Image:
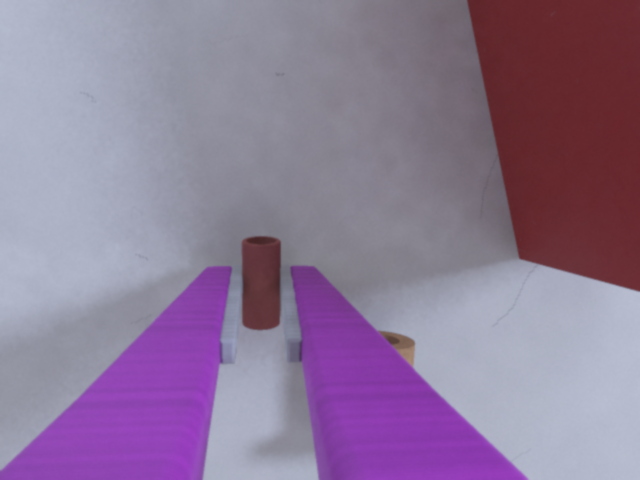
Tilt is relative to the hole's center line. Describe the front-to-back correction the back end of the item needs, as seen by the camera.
Leaning away from the camera
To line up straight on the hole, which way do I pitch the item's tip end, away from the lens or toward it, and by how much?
Toward the lens, 9°
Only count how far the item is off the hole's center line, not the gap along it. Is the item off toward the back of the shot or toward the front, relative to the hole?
Toward the front
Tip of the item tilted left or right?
Right
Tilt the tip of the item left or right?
Left
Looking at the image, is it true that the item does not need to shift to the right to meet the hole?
No
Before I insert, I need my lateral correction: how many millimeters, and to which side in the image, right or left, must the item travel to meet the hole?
27 mm, right
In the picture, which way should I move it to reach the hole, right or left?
right
